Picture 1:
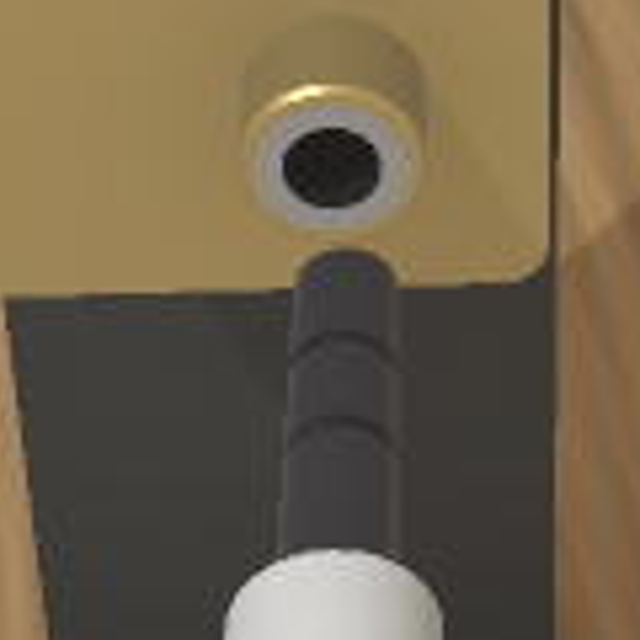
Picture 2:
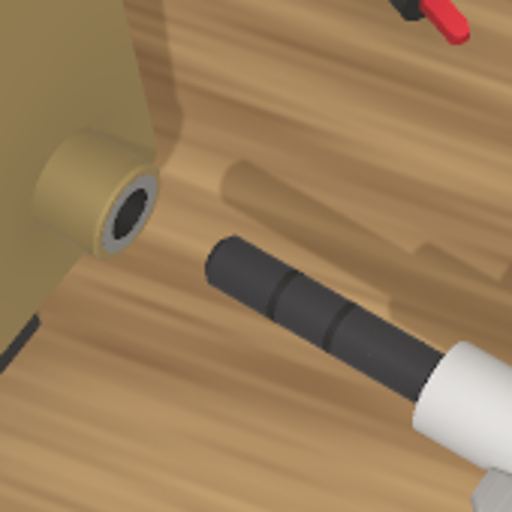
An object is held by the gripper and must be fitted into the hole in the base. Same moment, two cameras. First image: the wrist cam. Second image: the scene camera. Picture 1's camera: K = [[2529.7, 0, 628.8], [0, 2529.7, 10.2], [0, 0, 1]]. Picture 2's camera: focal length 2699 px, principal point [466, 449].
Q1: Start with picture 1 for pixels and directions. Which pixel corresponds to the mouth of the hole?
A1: [332, 168]
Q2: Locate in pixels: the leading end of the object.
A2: [346, 280]
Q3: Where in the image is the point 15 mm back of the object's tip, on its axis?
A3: [341, 440]
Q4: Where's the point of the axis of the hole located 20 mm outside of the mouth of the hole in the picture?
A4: [323, 362]
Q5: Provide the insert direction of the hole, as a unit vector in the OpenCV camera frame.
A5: [-0.08, -0.52, 0.85]
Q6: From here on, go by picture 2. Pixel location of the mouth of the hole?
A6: [129, 213]
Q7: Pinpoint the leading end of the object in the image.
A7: [216, 256]
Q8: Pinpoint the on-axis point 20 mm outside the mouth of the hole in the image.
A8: [276, 298]
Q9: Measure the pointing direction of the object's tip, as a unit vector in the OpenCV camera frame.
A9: [-0.84, -0.49, 0.25]
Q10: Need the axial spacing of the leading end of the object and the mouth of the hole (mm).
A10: 11
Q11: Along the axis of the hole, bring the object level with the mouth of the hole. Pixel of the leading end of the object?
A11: [136, 210]
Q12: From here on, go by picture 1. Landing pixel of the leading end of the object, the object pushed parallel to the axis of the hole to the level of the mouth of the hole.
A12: [350, 178]
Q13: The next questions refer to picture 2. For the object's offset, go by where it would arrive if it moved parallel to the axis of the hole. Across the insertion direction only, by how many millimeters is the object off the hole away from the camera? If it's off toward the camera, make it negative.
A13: +1 mm
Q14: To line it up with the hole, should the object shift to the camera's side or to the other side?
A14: the camera's side
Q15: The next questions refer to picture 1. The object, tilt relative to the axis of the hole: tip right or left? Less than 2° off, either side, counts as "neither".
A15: neither
